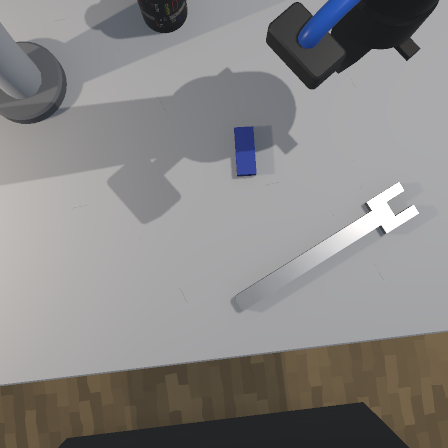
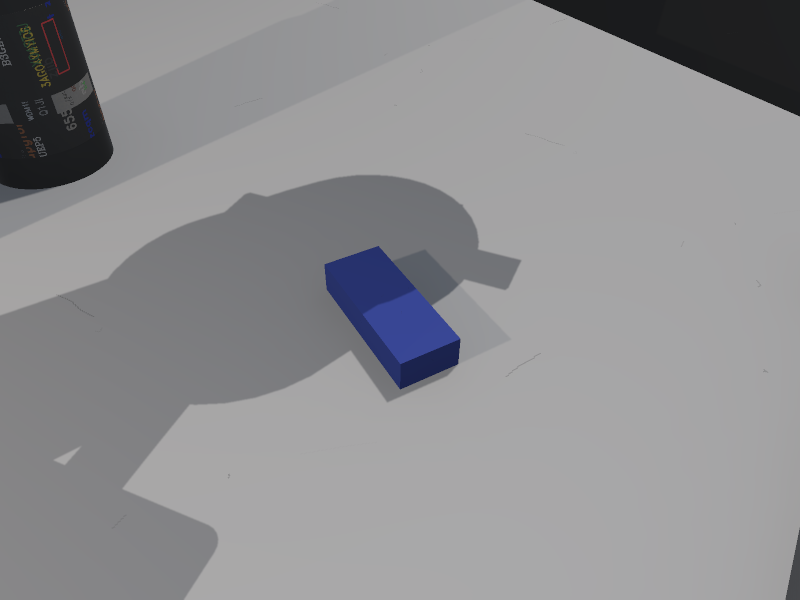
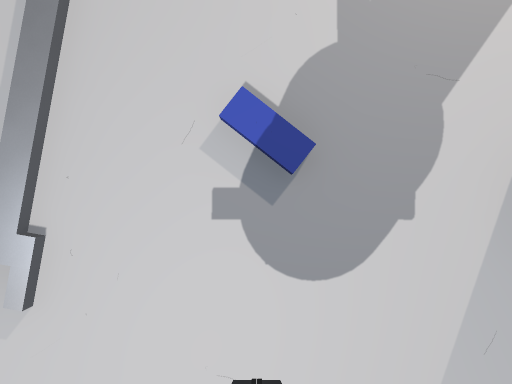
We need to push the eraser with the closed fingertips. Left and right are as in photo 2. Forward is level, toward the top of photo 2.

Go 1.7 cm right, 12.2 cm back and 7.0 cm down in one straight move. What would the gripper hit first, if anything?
Nothing
